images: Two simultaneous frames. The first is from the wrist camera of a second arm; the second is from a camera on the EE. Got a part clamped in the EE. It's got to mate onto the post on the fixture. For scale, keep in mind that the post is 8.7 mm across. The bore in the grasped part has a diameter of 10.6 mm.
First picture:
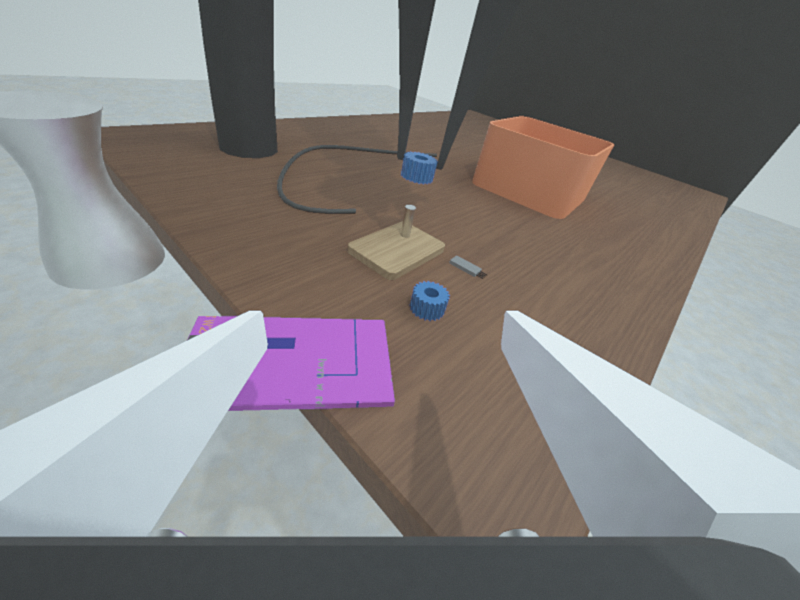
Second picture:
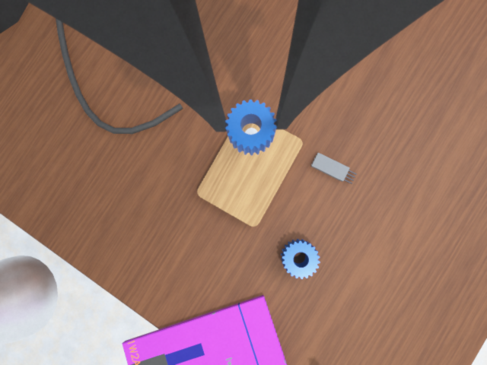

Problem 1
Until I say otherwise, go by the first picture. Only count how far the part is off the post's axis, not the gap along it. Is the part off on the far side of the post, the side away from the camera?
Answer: No
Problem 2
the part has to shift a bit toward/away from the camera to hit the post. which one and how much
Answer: away, 6.7 mm
